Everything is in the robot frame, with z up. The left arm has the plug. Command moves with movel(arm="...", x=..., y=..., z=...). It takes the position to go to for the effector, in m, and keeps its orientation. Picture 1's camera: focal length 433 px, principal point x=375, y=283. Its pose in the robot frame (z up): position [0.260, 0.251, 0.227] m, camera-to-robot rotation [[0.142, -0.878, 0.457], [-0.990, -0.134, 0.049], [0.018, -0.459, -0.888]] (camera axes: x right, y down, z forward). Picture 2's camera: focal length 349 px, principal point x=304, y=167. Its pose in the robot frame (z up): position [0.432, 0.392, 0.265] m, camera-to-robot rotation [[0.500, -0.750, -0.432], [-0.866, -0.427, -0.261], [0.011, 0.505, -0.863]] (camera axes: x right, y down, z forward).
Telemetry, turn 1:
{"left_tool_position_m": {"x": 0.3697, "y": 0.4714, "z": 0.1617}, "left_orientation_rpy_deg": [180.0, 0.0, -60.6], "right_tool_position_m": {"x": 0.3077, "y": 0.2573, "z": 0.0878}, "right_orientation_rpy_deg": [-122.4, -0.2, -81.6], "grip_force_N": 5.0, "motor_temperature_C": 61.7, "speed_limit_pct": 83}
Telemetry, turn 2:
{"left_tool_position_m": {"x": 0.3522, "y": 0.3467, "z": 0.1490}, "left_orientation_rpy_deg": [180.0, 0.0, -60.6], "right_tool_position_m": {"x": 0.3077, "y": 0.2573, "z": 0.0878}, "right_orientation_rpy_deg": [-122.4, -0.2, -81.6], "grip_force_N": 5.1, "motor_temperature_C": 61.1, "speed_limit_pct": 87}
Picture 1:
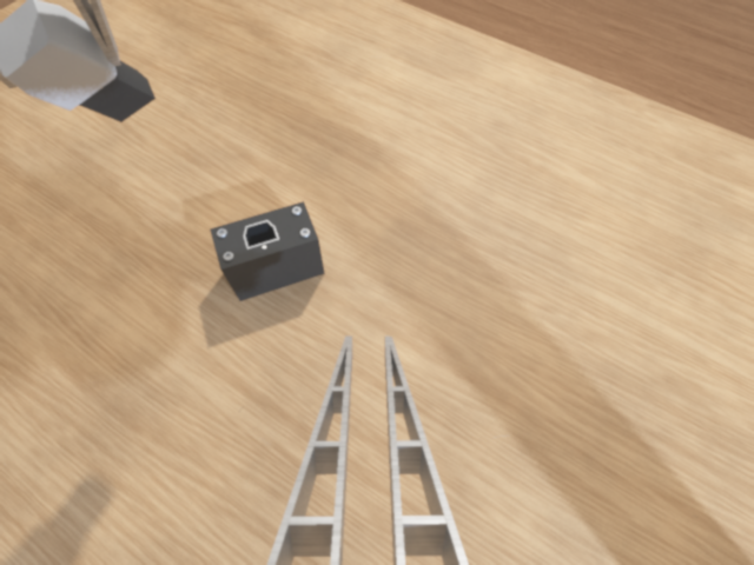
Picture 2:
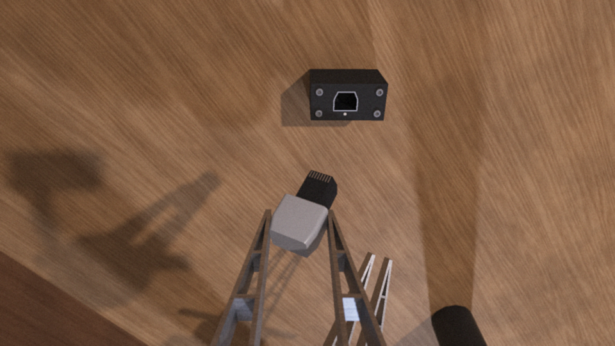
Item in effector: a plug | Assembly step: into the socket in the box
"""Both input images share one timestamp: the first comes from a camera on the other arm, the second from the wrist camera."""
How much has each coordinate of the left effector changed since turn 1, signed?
{"x": -0.0175, "y": -0.1247, "z": -0.0127}
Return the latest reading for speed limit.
87%
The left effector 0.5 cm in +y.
movel(arm="left", x=0.3522, y=0.3517, z=0.1490)
